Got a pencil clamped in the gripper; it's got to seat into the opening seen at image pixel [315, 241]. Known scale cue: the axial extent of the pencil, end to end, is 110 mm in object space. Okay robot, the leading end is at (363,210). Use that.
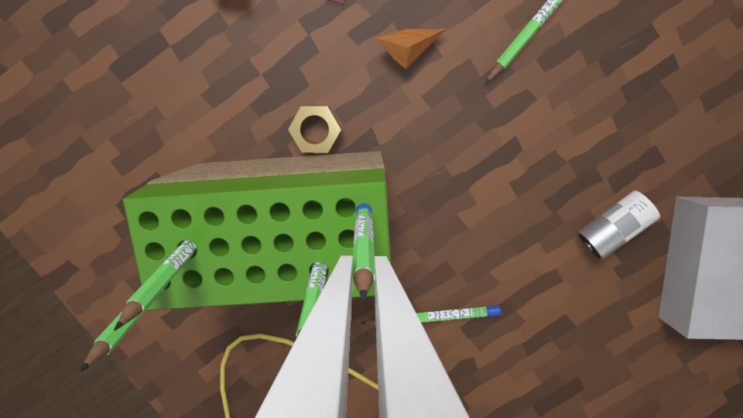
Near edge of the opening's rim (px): (317,232)
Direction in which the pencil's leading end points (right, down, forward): [-0.01, -0.23, 0.97]
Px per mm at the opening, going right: 1.9
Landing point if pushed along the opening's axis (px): (363,209)
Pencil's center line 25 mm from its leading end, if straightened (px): (363,226)

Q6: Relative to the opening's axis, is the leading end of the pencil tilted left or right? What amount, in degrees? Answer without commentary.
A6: 1° right

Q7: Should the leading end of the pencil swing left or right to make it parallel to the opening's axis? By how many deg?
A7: 1° left

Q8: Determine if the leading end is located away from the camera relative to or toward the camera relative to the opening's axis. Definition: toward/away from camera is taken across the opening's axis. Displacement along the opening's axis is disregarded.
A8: Toward

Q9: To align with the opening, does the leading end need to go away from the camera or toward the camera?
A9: Away

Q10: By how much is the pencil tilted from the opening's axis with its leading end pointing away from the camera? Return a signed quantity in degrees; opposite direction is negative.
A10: 4

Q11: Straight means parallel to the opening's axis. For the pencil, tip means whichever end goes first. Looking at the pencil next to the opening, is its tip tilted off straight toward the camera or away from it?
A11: Its tip is tilted off away from the camera.
